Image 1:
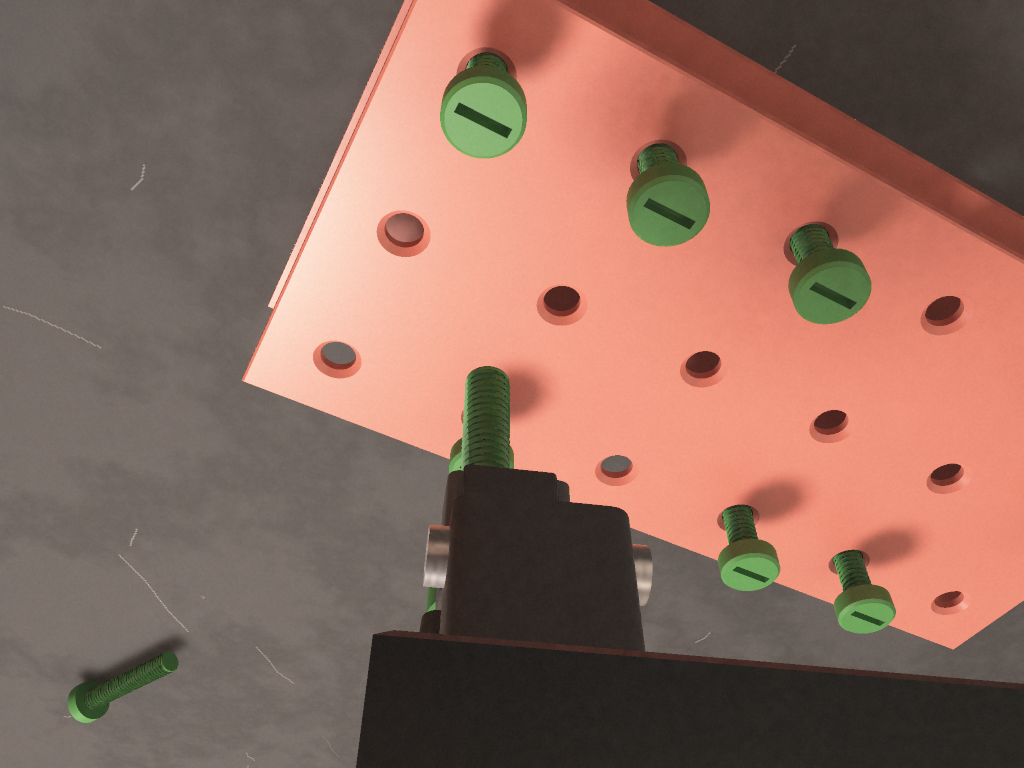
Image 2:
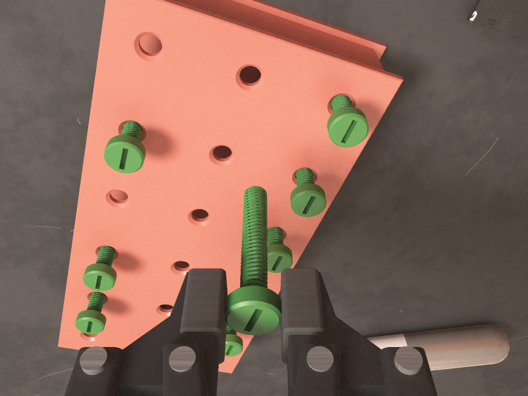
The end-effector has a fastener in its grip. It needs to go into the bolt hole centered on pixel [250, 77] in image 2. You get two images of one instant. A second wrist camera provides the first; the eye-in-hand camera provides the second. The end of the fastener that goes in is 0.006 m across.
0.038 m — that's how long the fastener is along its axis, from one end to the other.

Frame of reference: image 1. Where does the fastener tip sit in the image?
(487, 381)
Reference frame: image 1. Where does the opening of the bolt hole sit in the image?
(403, 234)
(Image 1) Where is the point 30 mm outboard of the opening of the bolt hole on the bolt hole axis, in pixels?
(382, 350)
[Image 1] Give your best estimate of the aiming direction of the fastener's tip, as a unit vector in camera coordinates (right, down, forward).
[0.00, -0.67, 0.75]
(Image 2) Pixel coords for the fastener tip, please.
(255, 194)
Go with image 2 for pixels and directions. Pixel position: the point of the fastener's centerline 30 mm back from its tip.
(253, 288)
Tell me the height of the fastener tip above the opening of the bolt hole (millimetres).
34.9 mm
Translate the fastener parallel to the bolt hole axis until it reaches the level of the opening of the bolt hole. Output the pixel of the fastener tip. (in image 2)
(253, 120)
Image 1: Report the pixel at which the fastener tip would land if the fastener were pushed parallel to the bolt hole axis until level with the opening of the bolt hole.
(494, 242)
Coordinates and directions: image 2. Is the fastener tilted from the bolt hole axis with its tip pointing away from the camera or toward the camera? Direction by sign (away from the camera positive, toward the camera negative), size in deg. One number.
-0.8
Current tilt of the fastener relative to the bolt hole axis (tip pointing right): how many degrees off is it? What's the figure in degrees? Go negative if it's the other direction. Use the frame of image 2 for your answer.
1.6
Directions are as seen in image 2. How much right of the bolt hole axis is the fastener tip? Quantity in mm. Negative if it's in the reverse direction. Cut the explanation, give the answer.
0.8
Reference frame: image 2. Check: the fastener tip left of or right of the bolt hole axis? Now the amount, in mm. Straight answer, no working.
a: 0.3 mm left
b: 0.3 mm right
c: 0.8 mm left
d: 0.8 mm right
d
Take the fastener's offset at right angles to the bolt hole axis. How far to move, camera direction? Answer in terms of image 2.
14.4 mm toward the camera.
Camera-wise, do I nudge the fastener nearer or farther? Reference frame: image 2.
nearer
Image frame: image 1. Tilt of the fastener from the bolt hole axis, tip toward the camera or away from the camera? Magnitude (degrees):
Toward, 1.6 deg
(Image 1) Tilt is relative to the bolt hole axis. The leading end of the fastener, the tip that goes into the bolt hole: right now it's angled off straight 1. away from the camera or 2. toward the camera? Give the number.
2
